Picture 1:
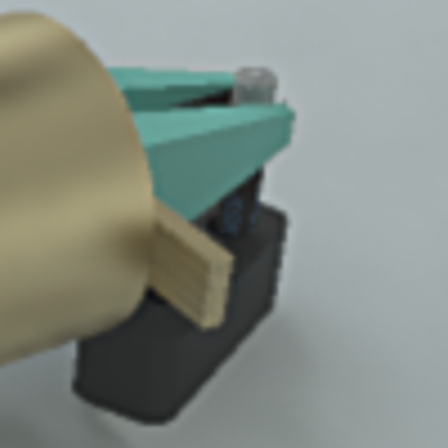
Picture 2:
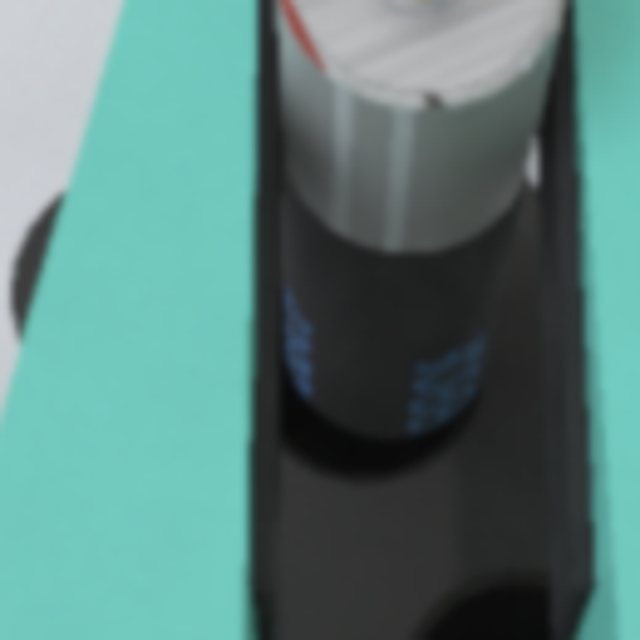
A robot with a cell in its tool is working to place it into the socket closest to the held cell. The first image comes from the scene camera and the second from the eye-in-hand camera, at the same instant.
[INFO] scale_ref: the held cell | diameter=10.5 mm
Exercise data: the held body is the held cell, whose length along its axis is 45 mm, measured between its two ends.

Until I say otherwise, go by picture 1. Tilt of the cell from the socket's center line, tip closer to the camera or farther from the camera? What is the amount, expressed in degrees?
1° farther
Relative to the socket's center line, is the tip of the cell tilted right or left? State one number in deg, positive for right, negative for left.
0
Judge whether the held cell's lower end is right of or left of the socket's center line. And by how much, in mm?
1.9 mm right
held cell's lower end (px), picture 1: x=235, y=226
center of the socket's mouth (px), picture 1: x=228, y=226
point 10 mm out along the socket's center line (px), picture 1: x=233, y=192
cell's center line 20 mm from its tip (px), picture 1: x=245, y=159
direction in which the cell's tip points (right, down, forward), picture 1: [-0.08, 0.79, 0.61]
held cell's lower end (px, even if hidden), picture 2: x=387, y=340
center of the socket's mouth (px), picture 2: x=365, y=369
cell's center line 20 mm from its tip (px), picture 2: x=400, y=203
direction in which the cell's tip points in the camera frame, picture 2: [-0.01, 0.39, 0.92]
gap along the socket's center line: 0.2 mm
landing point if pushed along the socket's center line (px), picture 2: x=387, y=341
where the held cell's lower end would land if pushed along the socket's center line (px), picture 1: x=235, y=226
